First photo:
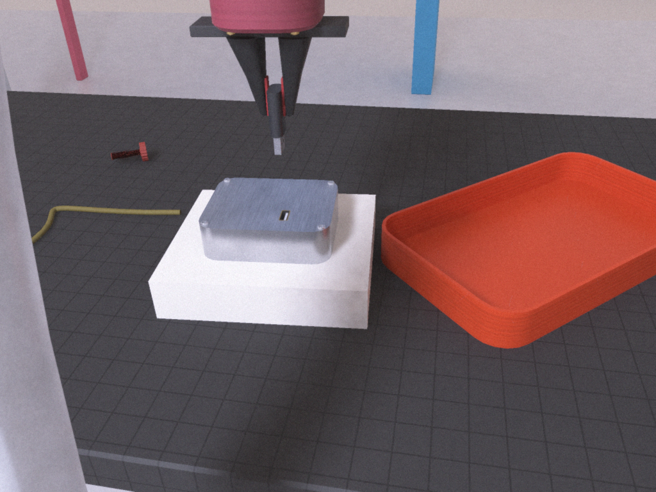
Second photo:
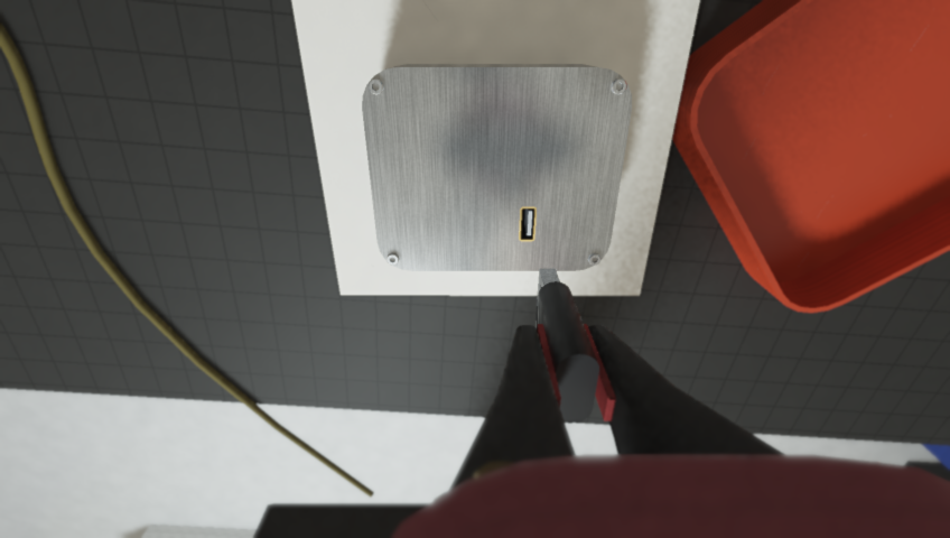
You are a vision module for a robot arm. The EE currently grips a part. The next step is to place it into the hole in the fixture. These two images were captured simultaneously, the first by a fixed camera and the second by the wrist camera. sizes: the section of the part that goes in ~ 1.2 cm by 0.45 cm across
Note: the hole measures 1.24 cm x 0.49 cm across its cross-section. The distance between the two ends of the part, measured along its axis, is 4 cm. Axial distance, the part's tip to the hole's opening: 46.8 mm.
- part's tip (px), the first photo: [279, 150]
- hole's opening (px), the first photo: [284, 215]
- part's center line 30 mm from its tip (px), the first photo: [276, 104]
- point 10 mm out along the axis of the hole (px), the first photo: [283, 202]
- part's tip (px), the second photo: [545, 287]
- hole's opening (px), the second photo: [527, 224]
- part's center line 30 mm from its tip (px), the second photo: [565, 357]
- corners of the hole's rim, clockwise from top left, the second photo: [521, 208], [535, 208], [533, 239], [520, 239]
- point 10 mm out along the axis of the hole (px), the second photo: [530, 234]
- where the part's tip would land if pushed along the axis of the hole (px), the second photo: [527, 224]
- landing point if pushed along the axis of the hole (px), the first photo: [284, 215]

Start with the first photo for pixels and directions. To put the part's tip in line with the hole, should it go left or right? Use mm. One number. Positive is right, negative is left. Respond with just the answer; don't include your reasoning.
0.0
